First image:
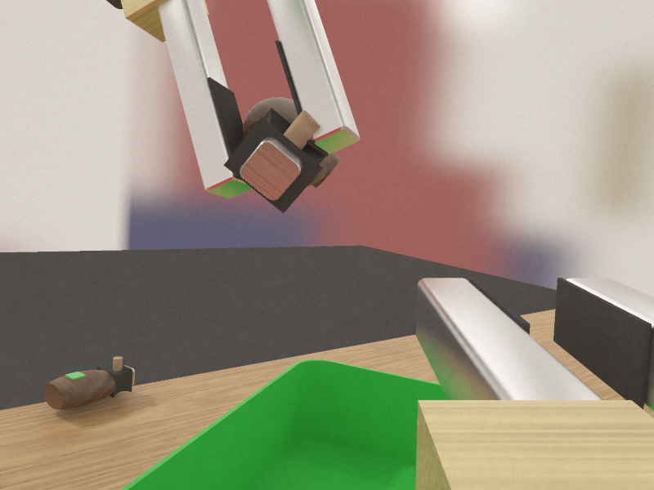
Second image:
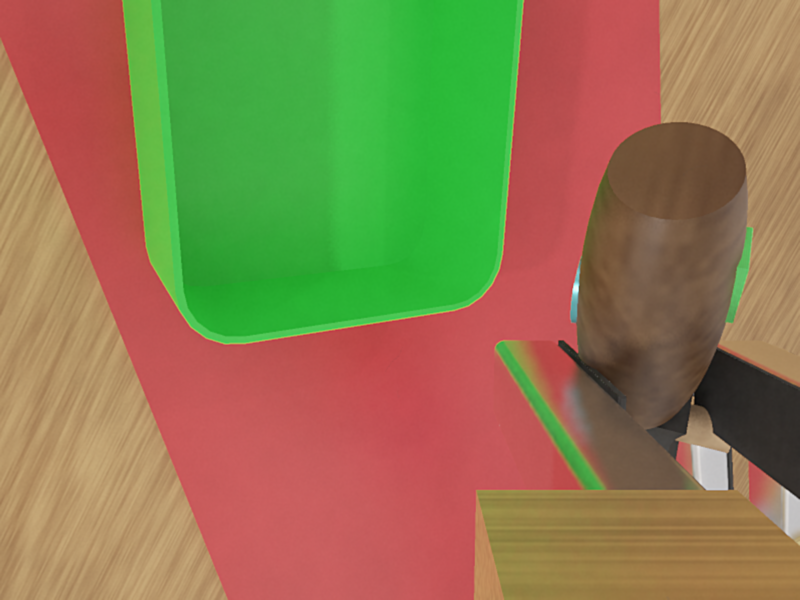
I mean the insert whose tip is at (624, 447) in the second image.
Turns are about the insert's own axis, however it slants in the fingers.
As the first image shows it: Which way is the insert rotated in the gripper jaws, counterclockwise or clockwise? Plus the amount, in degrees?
Counterclockwise, 23.7°
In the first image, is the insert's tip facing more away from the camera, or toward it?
Toward
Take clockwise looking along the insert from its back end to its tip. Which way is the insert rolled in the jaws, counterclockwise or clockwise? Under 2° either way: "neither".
Clockwise
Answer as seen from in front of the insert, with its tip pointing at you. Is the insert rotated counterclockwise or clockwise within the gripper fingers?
Counterclockwise
